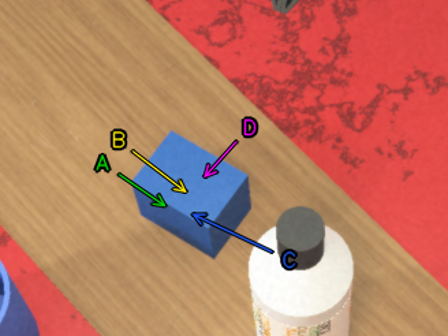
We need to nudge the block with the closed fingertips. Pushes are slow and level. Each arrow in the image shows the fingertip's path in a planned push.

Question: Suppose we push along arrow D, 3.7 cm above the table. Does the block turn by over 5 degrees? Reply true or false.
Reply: false
